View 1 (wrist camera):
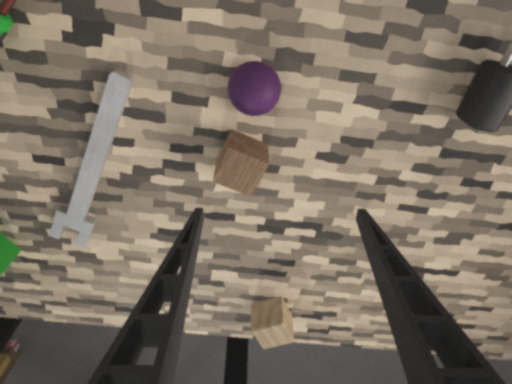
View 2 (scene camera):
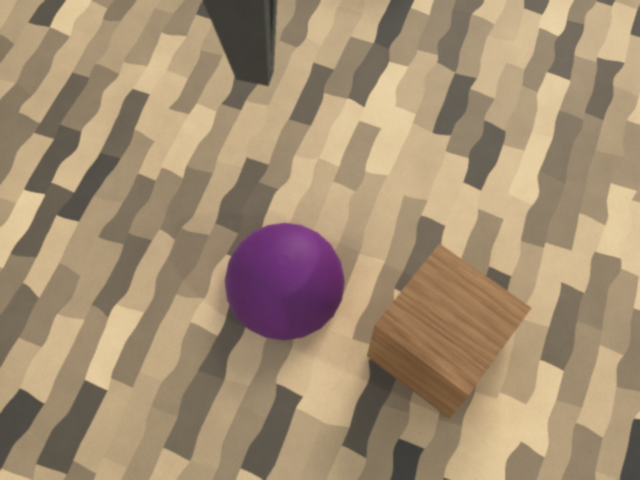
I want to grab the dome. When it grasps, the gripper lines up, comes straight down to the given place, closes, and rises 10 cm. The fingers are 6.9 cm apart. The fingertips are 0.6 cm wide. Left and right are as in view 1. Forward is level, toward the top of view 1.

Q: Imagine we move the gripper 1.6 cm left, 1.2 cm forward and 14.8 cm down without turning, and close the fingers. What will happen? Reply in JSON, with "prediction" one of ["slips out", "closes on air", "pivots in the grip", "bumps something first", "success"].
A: {"prediction": "slips out"}

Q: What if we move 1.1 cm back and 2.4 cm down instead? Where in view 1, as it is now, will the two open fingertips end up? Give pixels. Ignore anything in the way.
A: (211, 201) and (342, 202)

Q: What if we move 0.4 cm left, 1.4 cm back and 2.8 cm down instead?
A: (204, 201) and (332, 202)

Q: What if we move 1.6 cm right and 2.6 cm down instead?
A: (241, 182) and (376, 183)
